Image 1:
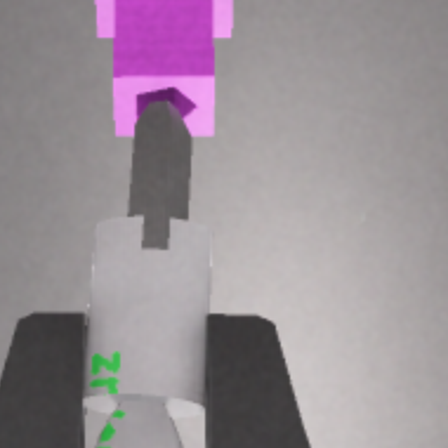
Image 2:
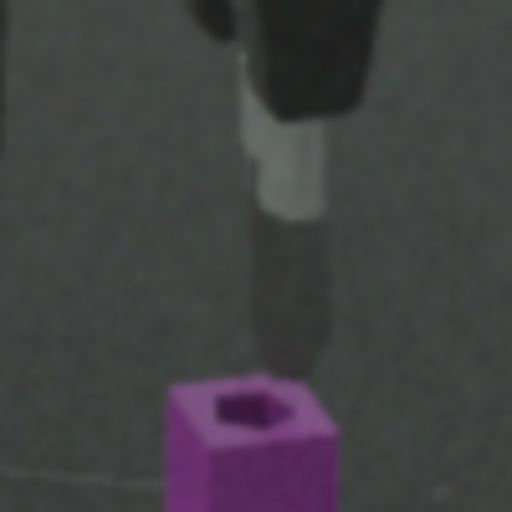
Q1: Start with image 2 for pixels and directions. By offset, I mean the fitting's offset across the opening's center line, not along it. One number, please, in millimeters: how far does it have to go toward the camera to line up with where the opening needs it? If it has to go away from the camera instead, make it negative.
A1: +0.9 mm
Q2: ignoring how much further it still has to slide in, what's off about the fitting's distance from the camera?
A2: it's too far
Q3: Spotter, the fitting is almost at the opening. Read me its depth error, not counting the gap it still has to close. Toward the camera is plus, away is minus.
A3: -0.9 mm
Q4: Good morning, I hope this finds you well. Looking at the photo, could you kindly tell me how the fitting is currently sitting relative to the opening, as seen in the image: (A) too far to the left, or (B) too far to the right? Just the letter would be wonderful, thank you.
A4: B
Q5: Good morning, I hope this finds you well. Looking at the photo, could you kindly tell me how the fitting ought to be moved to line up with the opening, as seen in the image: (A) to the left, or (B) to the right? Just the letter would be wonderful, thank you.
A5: A
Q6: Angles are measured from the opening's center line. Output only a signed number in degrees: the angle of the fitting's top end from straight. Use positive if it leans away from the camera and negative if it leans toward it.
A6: 2
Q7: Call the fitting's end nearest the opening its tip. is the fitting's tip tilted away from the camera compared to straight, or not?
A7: no
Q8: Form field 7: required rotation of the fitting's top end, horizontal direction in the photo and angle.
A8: Right, 3°
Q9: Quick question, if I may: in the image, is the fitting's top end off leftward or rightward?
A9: It is off 3° leftward.
